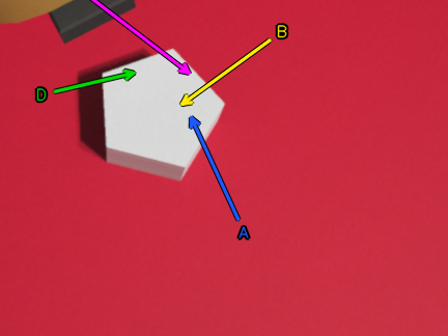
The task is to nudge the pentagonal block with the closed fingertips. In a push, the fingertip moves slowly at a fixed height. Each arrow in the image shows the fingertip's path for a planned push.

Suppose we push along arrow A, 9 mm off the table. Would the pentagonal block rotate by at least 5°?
Yes
